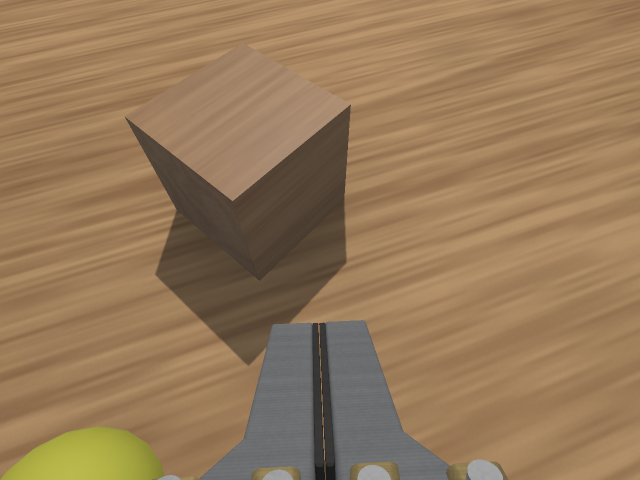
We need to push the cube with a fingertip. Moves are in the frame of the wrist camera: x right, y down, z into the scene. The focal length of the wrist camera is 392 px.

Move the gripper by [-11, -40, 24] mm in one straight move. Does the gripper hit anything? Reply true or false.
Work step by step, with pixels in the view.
Path of the gripper's tip: [320, 357] to [283, 204]
Height above the table: 33 mm to 33 mm
After 37 mm, a finger hits the cube at [250, 205].
Answer: true

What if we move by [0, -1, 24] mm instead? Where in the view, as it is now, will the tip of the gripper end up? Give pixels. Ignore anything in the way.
[320, 330]

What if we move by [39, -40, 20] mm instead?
[448, 203]

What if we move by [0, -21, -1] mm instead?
[320, 272]

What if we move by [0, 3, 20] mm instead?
[320, 346]

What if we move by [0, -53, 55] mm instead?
[320, 179]

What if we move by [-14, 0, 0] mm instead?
[263, 357]

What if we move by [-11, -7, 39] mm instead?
[289, 302]
